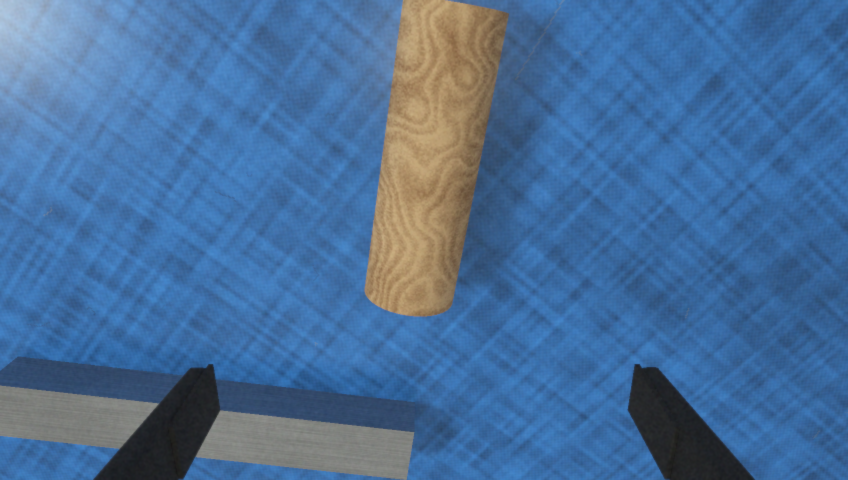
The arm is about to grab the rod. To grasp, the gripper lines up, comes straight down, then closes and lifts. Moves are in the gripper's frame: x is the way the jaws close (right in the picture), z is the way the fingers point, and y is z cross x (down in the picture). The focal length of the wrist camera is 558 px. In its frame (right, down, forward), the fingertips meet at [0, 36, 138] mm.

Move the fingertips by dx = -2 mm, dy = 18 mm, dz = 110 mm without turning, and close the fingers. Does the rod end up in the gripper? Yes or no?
Yes

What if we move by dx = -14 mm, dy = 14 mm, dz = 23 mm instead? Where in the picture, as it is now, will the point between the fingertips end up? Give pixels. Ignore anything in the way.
[376, 379]

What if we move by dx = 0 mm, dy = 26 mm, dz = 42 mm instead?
[424, 378]

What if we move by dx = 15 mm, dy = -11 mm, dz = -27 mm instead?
[502, 421]

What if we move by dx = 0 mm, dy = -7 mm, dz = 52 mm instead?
[423, 274]
